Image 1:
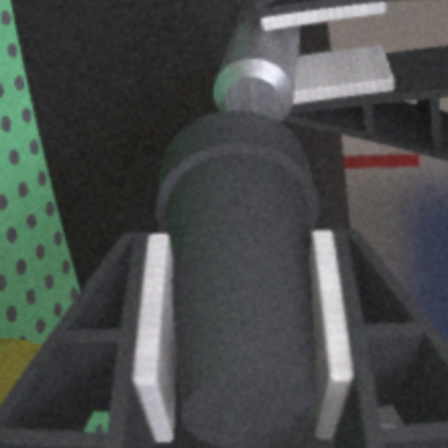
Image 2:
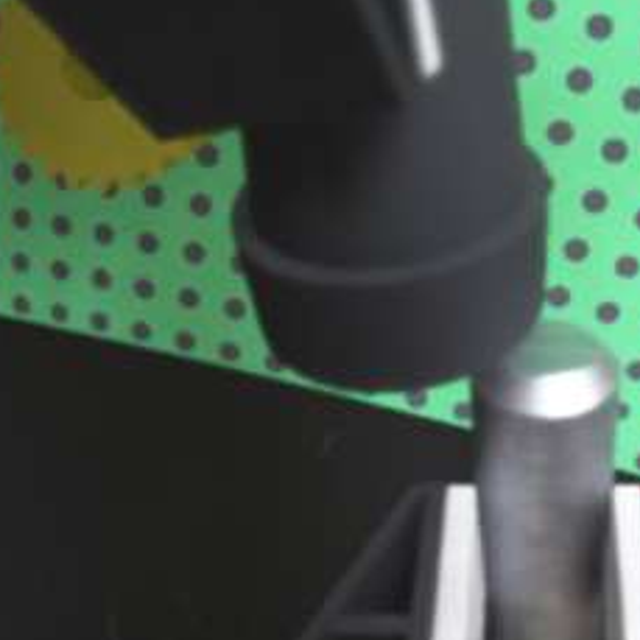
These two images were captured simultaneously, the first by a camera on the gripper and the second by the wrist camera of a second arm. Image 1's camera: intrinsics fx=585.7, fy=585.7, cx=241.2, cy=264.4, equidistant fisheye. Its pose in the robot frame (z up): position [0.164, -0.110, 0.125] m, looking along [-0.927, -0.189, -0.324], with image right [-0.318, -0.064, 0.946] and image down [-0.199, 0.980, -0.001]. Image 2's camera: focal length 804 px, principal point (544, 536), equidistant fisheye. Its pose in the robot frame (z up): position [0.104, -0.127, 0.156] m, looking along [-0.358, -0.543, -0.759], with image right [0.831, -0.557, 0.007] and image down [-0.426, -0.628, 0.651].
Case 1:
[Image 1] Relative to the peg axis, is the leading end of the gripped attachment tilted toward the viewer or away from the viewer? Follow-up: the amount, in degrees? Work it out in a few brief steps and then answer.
Leading end at (235, 176)
30 mm back along its center line: (242, 308)
If it were straight, that would be at (205, 316)
The difference has a component of 13.2 px toward the viewer
At about 5.21 px/mm, that's 13.2 / 5.21 = 2.5 mm
Its tail end leans asin(2.5 / 30) = 5° that way, so its leading end points away from the viewer
Answer: away, 5 degrees

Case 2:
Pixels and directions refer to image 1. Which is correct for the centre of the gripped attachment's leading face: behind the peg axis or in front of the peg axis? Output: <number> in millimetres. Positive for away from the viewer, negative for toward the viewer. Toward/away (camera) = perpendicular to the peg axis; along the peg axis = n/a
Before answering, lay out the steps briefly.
Image 1: leading end at (235, 176), peg at (252, 101)
Image 2: leading end at (401, 292), peg at (545, 346)
Let g be the gap along the axis, d the offset away from image 1's camera, and s the offset to the right in image 1
s ≈ -0.2 mm
In image 1 it looks 12.5 mm out along the axis: 0.48 g + 0.88 d = 12.5
In image 2 it looks 4.7 mm out along the axis: 0.83 g + 0.22 d - 0.52 s = 4.7
Solving: g = 2.1 mm, d = 13.1 mm
Answer: 13.1

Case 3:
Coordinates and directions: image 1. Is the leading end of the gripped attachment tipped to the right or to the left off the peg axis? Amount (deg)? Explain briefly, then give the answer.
Leading end at (235, 176)
30 mm back along its center line: (242, 308)
If it were straight, that would be at (205, 316)
The difference has a component of 34.6 px to the right
At about 8.07 px/mm, that's 34.6 / 8.07 = 4.3 mm
Its tail end leans asin(4.3 / 30) = 8° that way, so its leading end points to the left
Answer: left, 8 degrees
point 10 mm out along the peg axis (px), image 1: (245, 135)
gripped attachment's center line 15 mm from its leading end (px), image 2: (382, 136)
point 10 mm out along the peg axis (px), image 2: (545, 233)
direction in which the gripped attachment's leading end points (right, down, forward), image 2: [-0.03, 0.54, 0.84]
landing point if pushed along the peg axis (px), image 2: (403, 313)
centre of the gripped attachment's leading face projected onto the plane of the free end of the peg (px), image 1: (236, 168)

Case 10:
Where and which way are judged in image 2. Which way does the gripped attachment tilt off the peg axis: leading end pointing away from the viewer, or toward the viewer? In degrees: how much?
away, 10 degrees

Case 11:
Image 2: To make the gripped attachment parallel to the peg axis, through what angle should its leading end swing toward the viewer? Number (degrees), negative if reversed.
10
